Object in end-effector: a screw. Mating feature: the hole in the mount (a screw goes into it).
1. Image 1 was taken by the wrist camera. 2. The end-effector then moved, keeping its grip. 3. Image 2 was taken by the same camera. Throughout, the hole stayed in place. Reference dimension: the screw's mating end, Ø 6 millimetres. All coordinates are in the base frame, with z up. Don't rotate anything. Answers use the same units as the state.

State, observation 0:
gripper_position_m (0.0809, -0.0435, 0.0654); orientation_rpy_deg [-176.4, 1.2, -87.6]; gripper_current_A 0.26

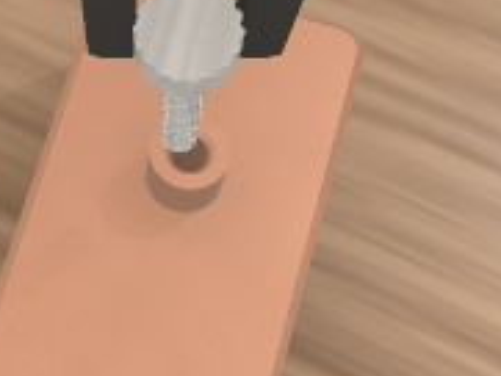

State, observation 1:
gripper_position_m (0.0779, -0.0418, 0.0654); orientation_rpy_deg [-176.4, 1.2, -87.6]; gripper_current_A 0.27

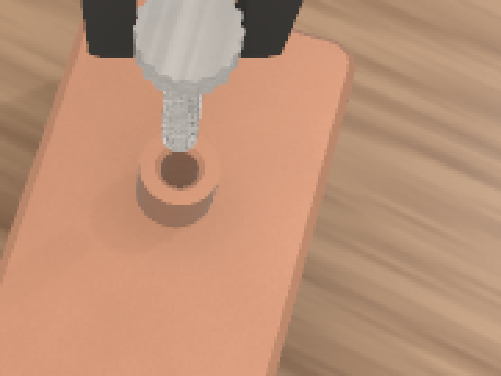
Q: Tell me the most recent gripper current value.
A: 0.27 A
